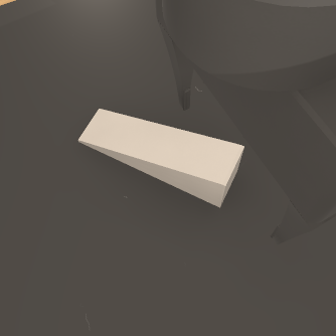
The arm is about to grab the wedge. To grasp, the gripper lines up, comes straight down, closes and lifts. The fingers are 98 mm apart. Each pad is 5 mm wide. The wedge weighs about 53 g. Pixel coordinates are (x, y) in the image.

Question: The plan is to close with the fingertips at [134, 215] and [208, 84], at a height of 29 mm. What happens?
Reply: The fingers miss it, and close on air.
